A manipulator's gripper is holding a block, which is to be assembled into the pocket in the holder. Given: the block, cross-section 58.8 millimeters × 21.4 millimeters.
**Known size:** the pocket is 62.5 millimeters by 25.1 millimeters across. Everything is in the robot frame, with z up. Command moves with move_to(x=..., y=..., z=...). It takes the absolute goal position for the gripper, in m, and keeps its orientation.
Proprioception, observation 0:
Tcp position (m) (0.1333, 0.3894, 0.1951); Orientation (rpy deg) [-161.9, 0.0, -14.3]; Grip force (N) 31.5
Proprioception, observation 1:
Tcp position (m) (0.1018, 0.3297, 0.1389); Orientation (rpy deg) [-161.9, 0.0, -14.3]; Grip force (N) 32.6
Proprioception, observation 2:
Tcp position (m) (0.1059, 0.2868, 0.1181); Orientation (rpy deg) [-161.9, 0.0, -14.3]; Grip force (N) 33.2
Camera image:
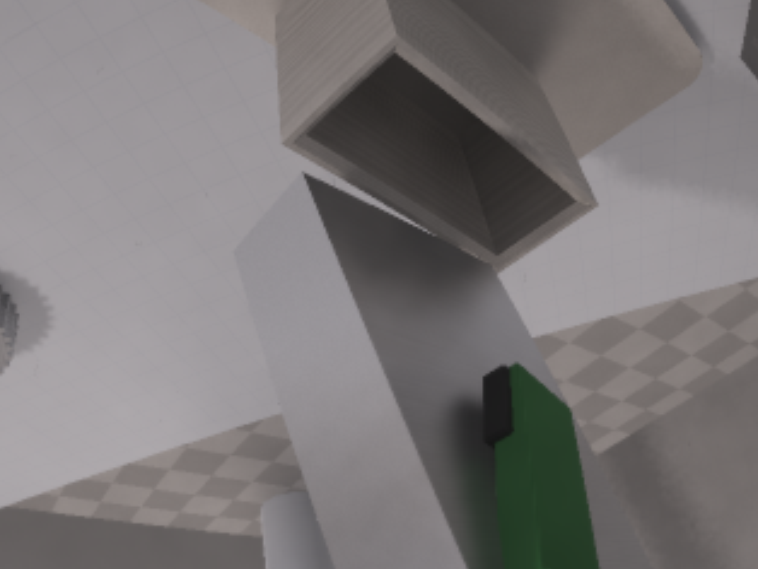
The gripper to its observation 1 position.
move_to(x=0.1018, y=0.3297, z=0.1389)

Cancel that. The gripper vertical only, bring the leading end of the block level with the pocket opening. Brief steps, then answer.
Now at (0.1059, 0.2868, 0.1181)
Move by (0.0000, 0.0000, -0.0128)
x: 0.1059 + 0.0000 = 0.1059
y: 0.2868 + 0.0000 = 0.2868
z: 0.1181 - 0.0128 = 0.1053
Answer: move_to(x=0.1059, y=0.2868, z=0.1053)

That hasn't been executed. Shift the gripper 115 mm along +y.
move_to(x=0.1059, y=0.4018, z=0.1181)
